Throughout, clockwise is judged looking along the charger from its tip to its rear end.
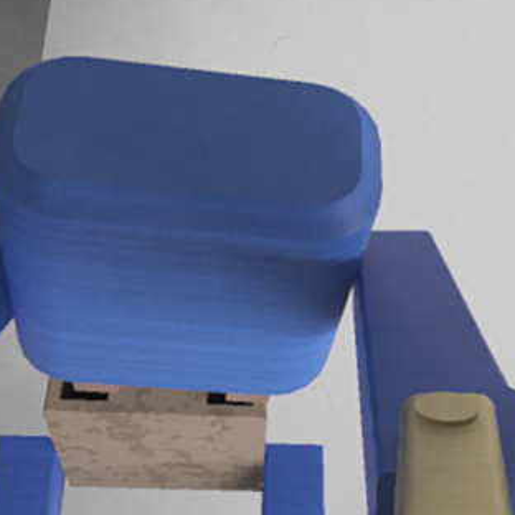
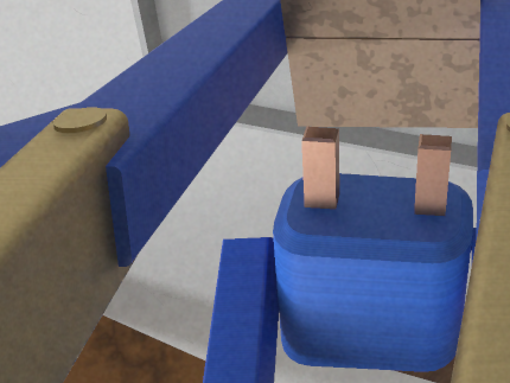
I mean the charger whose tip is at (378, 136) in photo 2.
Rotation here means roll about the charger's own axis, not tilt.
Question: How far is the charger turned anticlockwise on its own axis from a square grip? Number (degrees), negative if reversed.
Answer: 0
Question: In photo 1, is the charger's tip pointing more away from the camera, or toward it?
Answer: away
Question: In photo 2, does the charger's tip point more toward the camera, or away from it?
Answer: toward
